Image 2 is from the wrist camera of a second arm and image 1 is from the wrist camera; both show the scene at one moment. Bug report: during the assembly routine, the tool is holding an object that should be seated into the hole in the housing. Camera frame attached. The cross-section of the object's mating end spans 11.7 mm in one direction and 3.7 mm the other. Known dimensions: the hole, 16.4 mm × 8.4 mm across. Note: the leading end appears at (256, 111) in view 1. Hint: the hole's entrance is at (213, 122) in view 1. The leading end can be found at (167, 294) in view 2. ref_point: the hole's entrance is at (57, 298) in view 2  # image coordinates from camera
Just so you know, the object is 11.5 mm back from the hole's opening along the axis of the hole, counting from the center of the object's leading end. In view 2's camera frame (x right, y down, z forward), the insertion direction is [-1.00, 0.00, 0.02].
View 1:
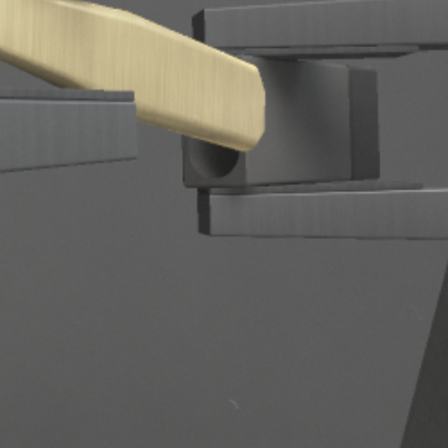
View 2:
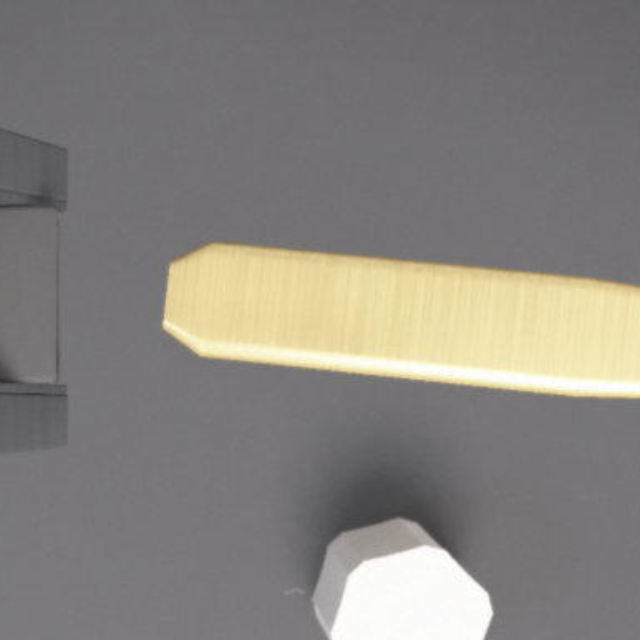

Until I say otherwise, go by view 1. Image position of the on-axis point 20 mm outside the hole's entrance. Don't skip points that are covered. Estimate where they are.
(141, 120)

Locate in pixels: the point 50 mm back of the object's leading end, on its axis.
(82, 49)

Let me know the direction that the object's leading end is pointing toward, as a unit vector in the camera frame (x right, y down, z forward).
[0.45, 0.12, 0.88]

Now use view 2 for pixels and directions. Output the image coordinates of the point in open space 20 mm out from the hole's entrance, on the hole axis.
(239, 297)

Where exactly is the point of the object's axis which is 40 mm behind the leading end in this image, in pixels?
(577, 335)

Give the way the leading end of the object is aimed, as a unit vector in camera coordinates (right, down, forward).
[-0.99, -0.11, 0.12]

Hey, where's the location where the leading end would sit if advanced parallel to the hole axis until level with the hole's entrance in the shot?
(53, 294)

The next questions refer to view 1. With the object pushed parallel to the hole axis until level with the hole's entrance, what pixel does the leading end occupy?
(294, 112)

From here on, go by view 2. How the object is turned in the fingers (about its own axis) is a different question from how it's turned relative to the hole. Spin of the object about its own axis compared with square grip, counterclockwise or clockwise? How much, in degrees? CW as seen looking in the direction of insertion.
Clockwise, 1°

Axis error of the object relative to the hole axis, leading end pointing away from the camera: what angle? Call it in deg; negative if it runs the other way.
+6

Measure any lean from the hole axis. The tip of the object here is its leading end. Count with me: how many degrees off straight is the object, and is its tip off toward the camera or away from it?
6 degrees, away from the camera.

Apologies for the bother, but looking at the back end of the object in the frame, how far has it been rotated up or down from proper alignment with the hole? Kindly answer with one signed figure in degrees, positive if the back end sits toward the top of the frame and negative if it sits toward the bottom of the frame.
-6°

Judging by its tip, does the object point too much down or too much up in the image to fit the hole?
up

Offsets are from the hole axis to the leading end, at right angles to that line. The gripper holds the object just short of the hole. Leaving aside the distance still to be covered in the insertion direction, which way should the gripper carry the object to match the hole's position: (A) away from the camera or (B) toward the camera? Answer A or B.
A

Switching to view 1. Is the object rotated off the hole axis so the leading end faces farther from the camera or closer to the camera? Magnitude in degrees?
Farther, 5°
